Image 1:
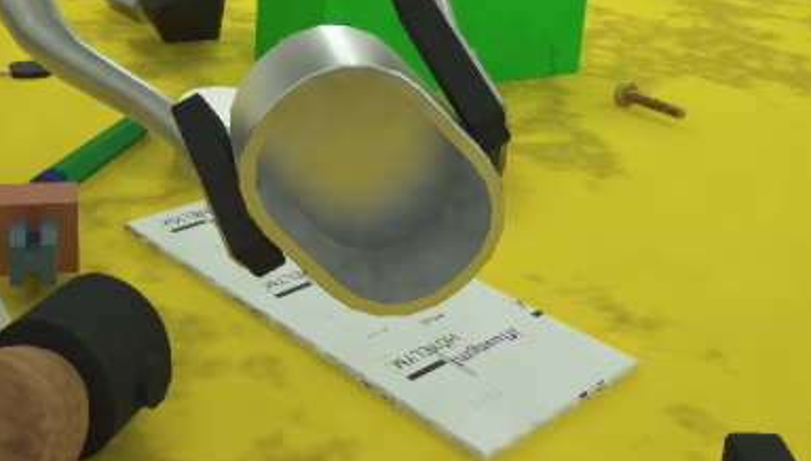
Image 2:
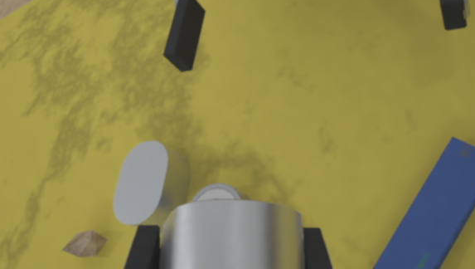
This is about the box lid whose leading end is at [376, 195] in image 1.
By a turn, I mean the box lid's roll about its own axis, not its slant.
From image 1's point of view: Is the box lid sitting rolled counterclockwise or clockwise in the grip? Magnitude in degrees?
15° counterclockwise
